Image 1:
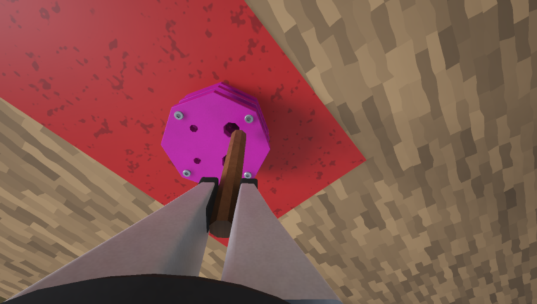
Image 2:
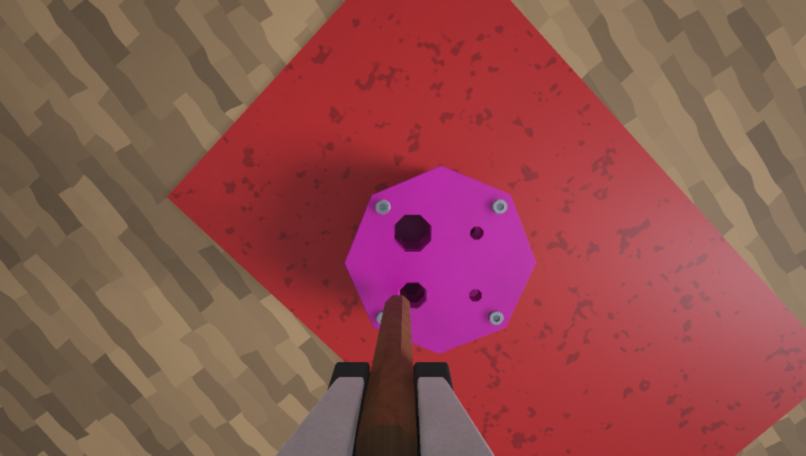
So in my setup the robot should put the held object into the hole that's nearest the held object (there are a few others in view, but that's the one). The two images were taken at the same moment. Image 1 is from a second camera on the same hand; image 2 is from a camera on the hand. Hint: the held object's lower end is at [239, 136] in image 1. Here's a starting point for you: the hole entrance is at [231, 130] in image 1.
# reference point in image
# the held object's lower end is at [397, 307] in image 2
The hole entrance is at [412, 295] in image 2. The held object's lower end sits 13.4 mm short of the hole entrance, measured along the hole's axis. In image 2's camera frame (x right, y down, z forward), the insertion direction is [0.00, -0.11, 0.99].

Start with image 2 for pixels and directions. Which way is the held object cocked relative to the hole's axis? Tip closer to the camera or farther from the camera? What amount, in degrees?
3° farther

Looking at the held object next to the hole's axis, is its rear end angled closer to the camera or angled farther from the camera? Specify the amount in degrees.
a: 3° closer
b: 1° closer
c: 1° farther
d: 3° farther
a

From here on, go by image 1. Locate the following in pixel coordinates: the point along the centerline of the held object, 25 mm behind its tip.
[236, 153]

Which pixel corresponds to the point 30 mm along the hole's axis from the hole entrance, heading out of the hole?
[226, 146]

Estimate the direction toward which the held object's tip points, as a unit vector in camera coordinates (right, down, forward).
[-0.03, -0.52, 0.85]

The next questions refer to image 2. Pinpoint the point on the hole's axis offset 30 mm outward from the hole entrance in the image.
[414, 319]

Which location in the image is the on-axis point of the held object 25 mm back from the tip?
[395, 327]

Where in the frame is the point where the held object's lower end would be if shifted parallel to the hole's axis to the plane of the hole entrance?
[397, 297]

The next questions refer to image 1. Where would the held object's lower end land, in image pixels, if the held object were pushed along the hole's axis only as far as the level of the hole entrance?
[240, 129]

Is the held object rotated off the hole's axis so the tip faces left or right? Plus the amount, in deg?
1° left
